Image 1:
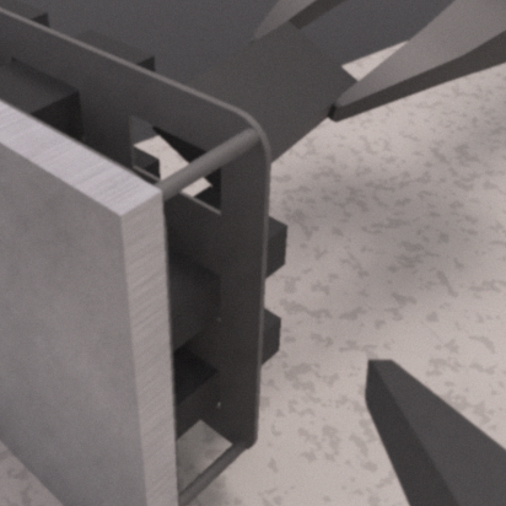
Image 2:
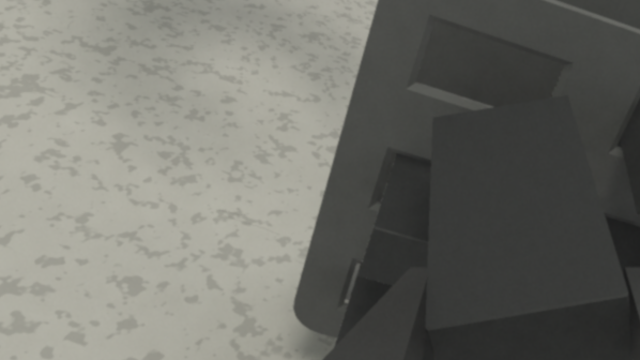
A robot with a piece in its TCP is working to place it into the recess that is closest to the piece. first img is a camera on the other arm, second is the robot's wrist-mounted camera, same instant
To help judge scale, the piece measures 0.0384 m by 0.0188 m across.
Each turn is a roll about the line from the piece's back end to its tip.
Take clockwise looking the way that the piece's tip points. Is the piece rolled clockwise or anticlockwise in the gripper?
anticlockwise
